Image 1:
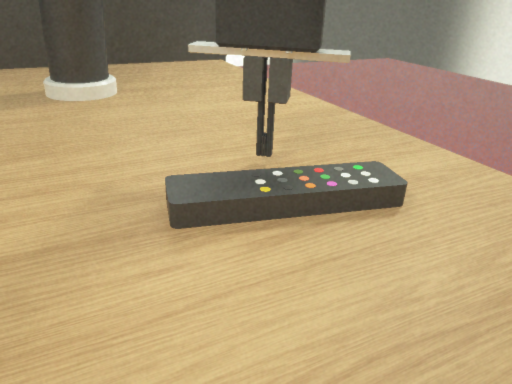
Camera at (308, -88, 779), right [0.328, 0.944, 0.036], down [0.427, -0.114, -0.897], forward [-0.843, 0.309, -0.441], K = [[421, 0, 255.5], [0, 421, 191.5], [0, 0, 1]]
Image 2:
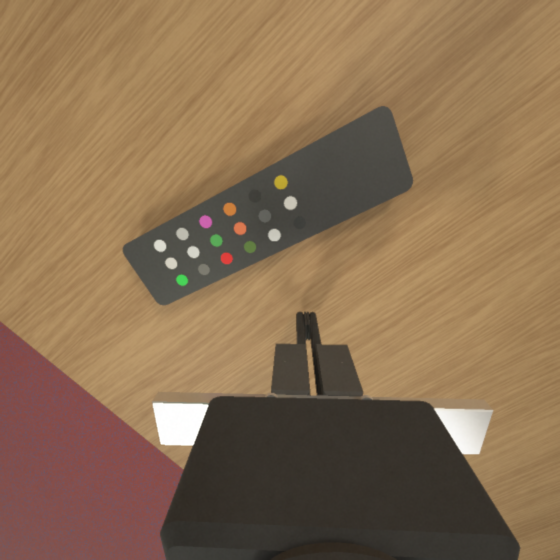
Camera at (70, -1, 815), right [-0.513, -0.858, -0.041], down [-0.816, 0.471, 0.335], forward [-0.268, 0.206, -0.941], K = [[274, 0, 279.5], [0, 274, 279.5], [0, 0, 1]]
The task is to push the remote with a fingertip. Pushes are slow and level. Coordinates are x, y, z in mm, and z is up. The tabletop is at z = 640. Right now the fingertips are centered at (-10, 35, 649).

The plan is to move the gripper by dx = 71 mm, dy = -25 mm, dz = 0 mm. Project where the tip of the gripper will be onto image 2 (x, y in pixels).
(284, 206)

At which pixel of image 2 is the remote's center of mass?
(260, 217)

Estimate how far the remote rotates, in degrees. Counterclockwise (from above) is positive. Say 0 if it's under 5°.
18

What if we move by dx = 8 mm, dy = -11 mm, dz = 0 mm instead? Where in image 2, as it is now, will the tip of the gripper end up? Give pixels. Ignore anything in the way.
(314, 302)

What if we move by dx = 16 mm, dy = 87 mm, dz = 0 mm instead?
(190, 354)
